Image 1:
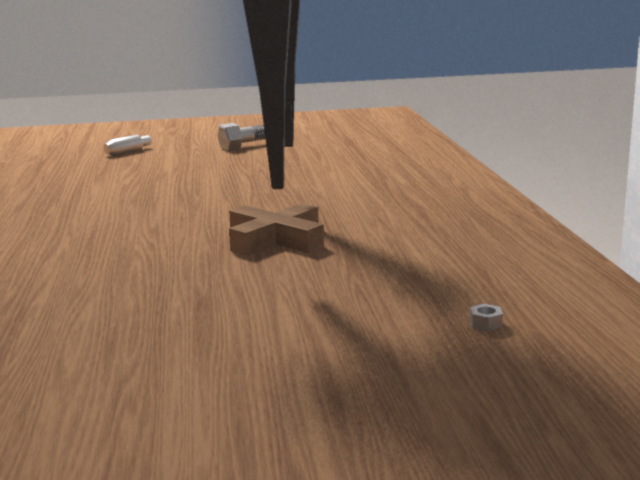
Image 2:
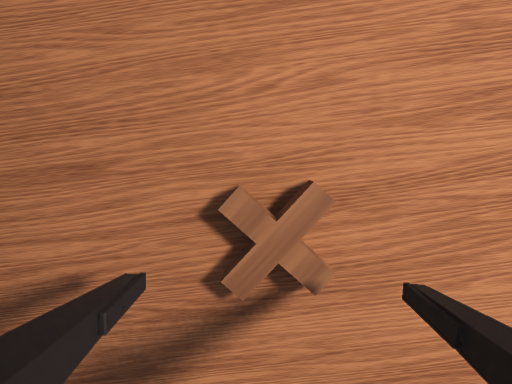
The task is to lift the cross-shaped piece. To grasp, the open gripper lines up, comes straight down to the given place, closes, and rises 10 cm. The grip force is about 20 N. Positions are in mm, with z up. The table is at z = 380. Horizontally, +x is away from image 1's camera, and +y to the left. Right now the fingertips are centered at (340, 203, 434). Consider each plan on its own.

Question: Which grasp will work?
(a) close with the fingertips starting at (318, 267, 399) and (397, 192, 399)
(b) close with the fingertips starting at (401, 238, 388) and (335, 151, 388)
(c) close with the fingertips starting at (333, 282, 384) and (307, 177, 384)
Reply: (b)

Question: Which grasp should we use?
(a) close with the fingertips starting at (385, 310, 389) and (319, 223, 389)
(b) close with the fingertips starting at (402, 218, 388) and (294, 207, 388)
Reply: (b)

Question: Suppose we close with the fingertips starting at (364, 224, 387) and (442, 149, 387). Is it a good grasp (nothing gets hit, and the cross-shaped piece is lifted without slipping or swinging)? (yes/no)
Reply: no

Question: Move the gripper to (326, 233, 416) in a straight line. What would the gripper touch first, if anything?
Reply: Nothing

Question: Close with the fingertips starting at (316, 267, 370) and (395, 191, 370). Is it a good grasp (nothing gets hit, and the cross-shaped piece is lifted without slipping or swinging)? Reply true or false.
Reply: false

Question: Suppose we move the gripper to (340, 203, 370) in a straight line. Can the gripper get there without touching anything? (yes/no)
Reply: no

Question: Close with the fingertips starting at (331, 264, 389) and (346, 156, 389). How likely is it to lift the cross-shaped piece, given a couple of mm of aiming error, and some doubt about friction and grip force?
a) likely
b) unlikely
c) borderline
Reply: a

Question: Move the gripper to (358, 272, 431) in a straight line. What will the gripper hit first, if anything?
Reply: Nothing
